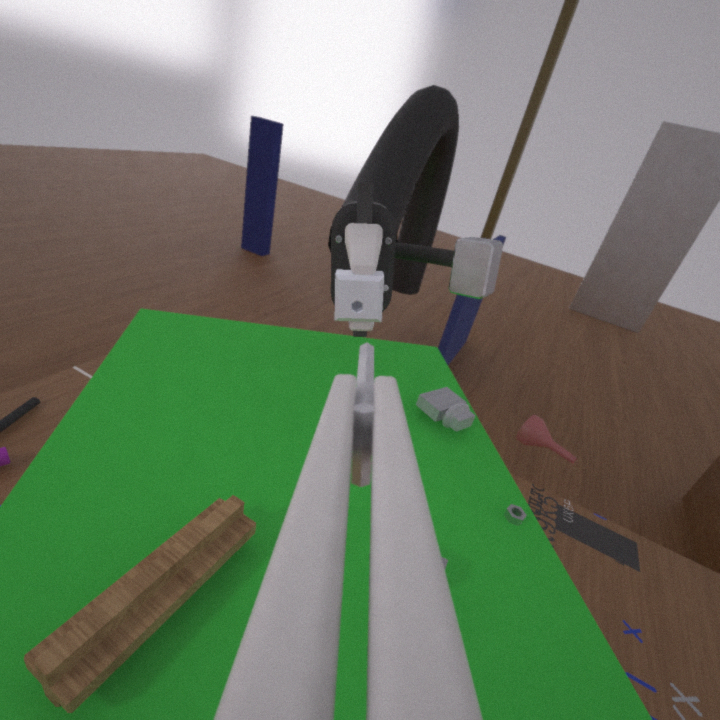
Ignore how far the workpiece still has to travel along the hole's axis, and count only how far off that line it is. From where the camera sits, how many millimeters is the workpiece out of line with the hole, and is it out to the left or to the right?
4 mm, to the right
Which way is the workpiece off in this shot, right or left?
It's off to the right.
